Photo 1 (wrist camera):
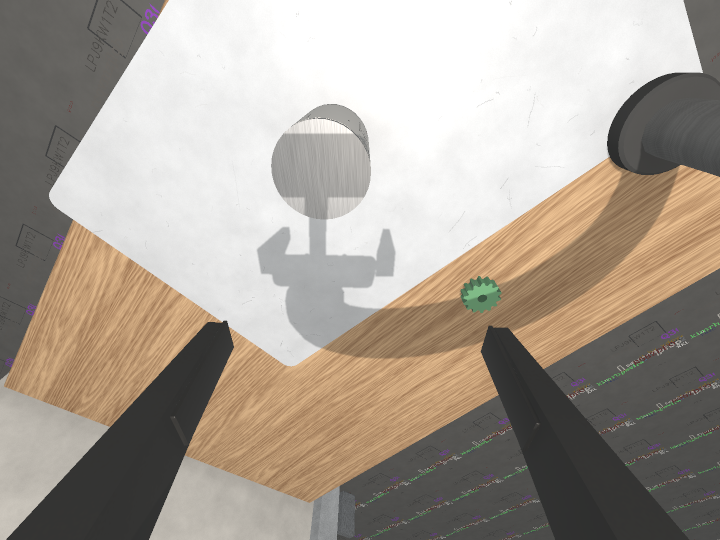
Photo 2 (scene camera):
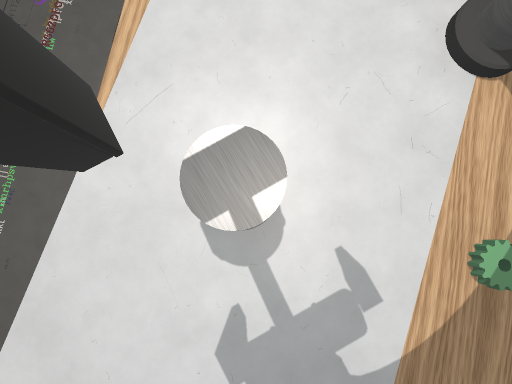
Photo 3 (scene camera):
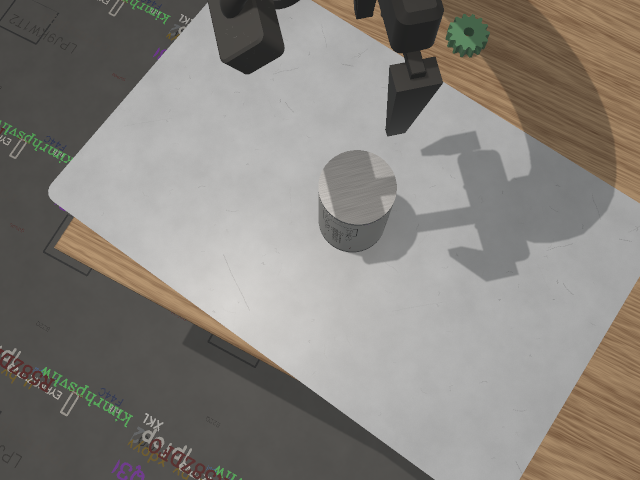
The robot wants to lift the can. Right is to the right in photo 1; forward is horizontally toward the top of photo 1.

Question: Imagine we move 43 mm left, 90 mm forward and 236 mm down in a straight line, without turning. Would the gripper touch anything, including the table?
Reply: No.
